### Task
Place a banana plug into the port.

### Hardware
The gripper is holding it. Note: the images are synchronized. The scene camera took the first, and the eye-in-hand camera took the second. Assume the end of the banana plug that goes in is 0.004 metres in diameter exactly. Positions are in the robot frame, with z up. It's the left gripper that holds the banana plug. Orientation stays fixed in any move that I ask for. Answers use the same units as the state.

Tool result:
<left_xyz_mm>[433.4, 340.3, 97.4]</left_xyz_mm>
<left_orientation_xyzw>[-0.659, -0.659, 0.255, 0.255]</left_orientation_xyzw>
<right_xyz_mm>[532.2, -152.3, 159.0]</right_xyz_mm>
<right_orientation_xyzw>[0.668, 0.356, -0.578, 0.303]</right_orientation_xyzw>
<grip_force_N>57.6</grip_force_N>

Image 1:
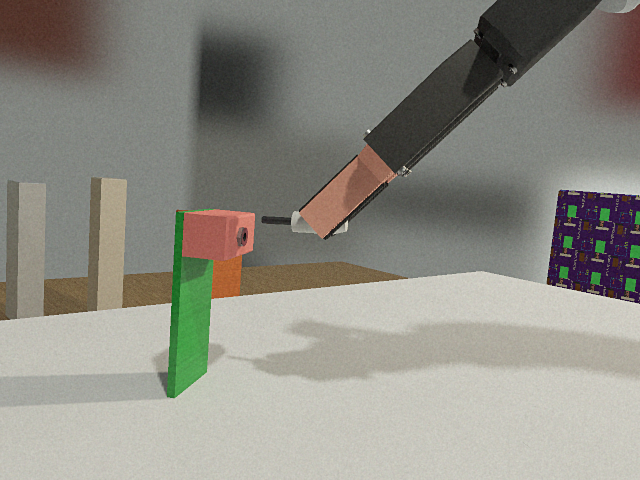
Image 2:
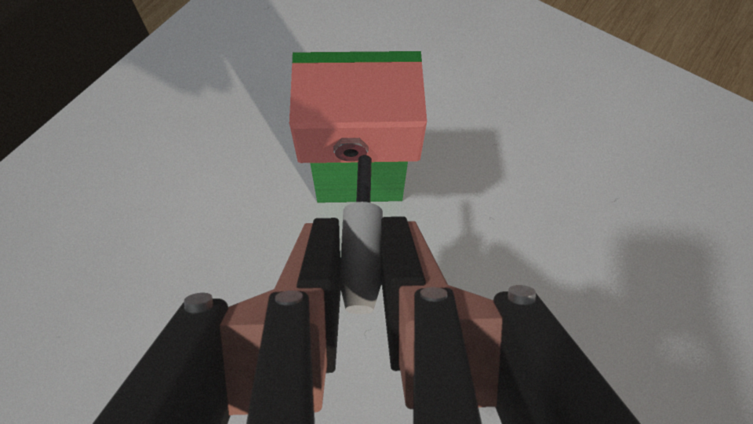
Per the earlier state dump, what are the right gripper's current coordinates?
[532.2, -152.3, 159.0]
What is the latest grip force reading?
57.6 N
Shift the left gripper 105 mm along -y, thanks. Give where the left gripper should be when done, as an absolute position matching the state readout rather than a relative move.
[433.4, 235.3, 97.4]
